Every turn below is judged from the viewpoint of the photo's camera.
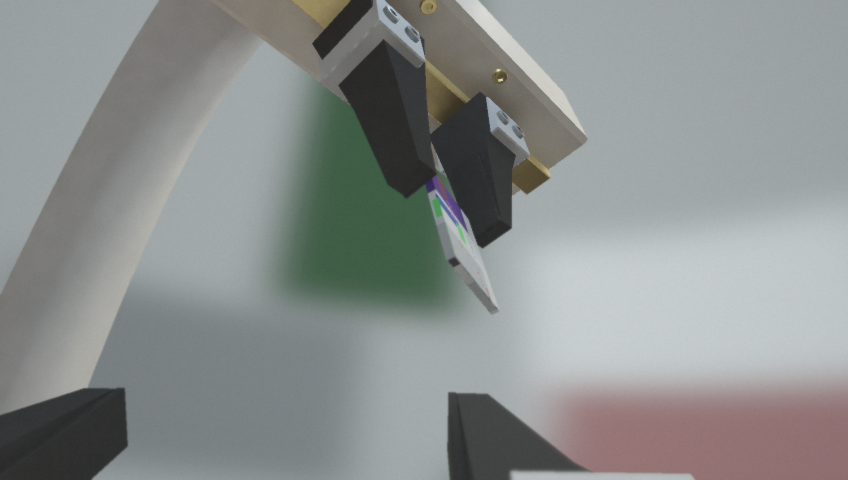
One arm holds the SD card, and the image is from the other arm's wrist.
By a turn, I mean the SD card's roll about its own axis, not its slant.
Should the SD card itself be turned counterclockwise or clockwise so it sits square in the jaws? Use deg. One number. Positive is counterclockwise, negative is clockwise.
15
